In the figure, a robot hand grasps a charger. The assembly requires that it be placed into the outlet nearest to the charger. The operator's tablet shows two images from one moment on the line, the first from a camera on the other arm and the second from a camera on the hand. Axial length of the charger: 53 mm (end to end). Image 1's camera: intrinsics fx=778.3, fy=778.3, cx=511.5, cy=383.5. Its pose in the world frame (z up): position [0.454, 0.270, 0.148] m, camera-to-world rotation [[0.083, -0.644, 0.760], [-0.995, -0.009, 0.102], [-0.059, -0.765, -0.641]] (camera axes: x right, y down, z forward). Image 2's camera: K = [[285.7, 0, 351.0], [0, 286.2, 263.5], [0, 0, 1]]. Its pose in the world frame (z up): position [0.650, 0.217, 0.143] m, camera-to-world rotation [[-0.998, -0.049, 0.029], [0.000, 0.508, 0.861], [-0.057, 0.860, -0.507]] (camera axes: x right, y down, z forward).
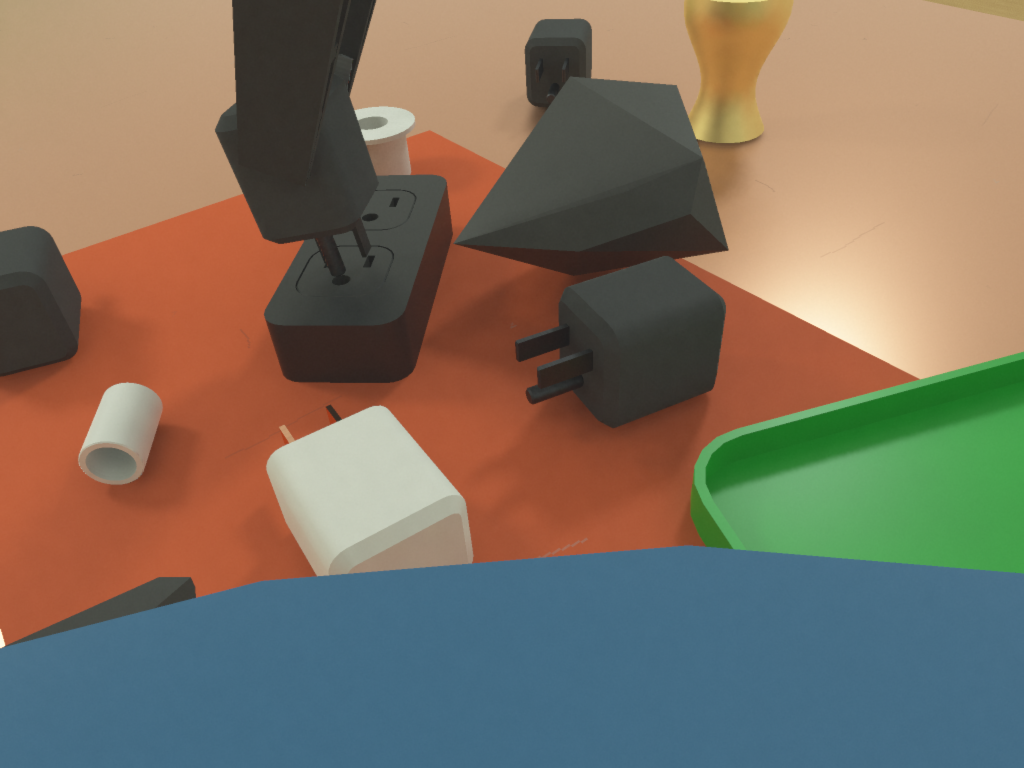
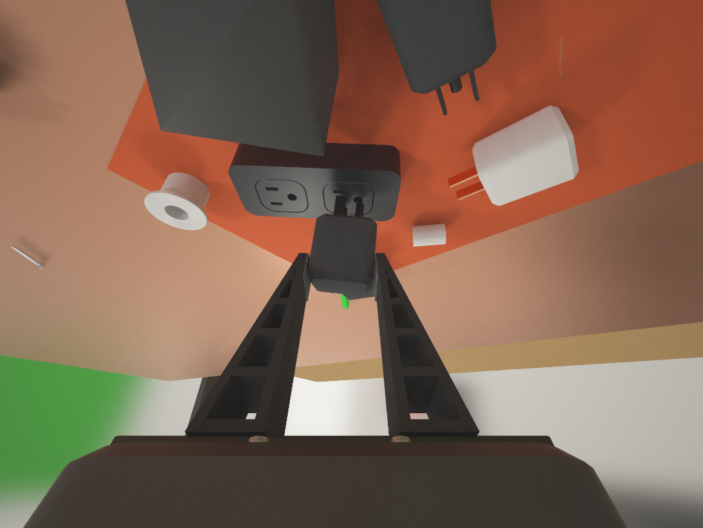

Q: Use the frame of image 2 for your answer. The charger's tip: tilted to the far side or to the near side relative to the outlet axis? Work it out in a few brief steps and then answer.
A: If it were straight, the charger would be seen about 48° from end-on
It's seen about 57° from end-on
Its back end leans 57 - 48 = 9° to the far side, so its tip points to the near side
So: near side
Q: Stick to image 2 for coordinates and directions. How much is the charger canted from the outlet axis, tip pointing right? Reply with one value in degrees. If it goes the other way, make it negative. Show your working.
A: Tip at (350, 203)
50 mm back along its center line: (340, 282)
If it were straight, that would be at (344, 276)
The difference has a component of 3.8 px left
At about 1.9 px/mm, that's 3.8 / 1.9 = 2.0 mm
Its back end leans asin(2.0 / 50) = 2° that way, so its tip points right
So: 2
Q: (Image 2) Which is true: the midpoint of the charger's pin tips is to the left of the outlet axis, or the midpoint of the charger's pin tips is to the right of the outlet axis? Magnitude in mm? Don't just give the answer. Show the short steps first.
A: Tip at (350, 203), outlet at (348, 199)
Gap along the axis ≈ 3.1 mm
Pushed straight in, it lands at (350, 199)
Its miss has a component of 2.5 px right
Scale that way ≈ 1.65 px/mm
Offset = 2.5 / 1.65 = 1.5 mm
So: right, 1.5 mm
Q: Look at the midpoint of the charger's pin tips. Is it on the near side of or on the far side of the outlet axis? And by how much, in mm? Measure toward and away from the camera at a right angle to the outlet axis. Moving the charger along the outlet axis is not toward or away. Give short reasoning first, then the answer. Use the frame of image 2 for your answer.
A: Image 2: tip at (350, 203), outlet at (348, 199)
Image 1: tip at (344, 264), outlet at (345, 270)
Let g be the gap along the axis, d the offset away from image 2's camera, and s the offset to the right in image 2
s ≈ 1.5 mm
In image 2 it looks 1.8 mm out along the axis: 0.73 g + 0.68 d = 1.8
In image 1 it looks -0.1 mm across the axis (right is positive): -0.91 d - 0.41 s = -0.1
Solving: g = 3.0 mm, d = -0.6 mm
So: near side, 0.6 mm
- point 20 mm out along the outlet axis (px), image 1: (332, 212)
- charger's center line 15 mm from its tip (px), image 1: (327, 220)
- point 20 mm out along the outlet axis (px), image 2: (346, 225)
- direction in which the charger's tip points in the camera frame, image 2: [0.11, -0.93, 0.36]
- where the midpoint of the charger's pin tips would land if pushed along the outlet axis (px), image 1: (346, 272)
